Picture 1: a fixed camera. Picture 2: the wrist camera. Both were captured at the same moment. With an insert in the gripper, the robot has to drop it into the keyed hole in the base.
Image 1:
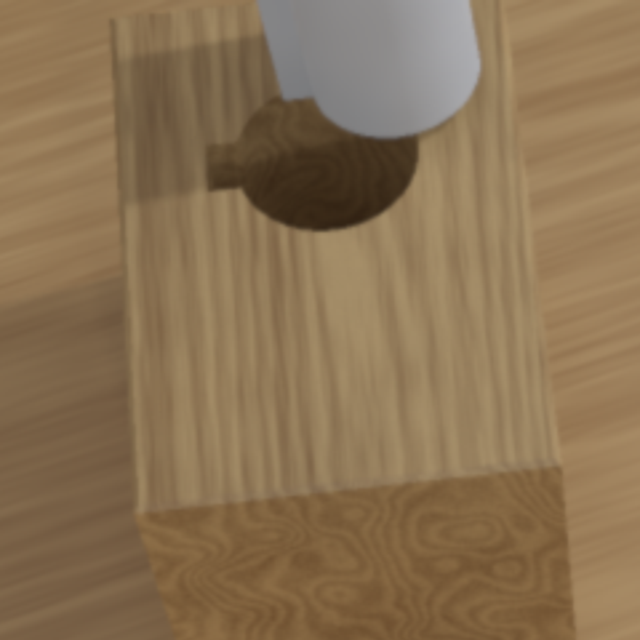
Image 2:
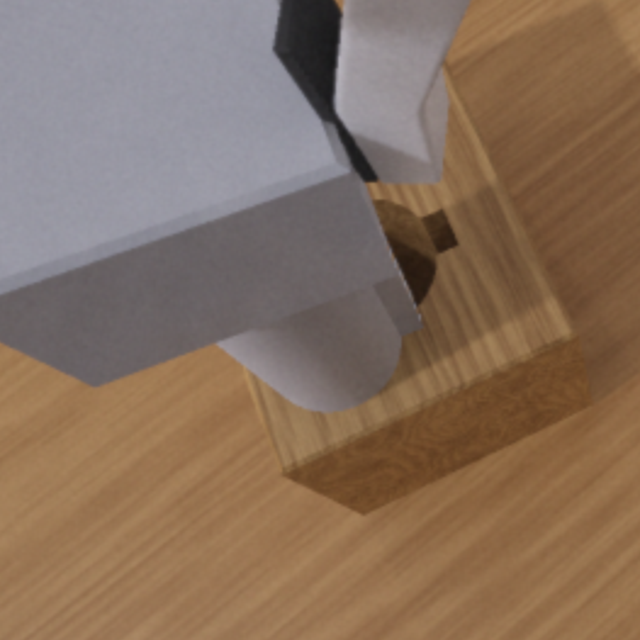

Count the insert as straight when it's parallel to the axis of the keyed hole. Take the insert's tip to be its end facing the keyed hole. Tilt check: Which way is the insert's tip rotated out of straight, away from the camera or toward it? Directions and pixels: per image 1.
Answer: The tip is rotated 4° toward the camera.
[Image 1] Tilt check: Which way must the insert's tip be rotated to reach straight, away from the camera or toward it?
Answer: The tip must be rotated 4° away from the camera.
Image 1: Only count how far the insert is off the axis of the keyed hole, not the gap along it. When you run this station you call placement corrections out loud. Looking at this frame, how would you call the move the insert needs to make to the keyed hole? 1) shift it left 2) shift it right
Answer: 1
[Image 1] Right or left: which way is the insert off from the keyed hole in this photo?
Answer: It's off to the right.
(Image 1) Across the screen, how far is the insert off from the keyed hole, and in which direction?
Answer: 13 mm to the right
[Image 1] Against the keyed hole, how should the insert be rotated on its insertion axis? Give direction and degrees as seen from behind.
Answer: Anticlockwise 3°
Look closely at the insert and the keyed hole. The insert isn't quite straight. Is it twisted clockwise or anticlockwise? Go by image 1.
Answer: clockwise
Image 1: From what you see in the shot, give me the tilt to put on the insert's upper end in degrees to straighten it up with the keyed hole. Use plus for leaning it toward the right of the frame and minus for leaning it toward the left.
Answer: 3°
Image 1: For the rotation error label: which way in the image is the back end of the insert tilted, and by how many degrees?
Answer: Left, 3°
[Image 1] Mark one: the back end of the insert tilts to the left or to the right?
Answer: left
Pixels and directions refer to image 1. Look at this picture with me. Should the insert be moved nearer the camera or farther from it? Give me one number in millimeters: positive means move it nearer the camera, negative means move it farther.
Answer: +13 mm
